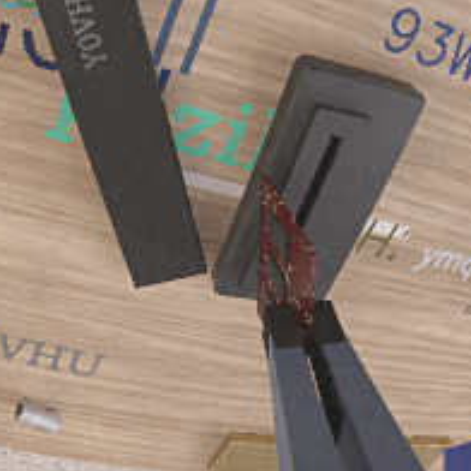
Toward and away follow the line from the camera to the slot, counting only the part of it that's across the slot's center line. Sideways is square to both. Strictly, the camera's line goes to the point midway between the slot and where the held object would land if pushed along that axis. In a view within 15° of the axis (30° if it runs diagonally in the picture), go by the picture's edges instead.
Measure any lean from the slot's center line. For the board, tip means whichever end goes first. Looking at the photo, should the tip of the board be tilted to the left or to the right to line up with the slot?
To the right.
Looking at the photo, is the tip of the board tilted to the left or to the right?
To the left.
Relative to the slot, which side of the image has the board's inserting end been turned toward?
Left
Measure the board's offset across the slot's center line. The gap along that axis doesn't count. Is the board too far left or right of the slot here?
left
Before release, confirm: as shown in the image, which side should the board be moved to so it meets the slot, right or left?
Right
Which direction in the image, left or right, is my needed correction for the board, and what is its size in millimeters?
Right, 15 mm
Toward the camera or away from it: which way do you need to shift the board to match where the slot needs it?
Toward
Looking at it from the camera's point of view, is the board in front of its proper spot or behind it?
behind
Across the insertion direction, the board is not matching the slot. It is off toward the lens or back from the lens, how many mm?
Back from the lens, 4 mm.
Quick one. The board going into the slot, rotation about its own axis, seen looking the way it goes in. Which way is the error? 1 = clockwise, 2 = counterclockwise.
2
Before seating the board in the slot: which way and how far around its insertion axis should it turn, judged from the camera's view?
clockwise 18.4°
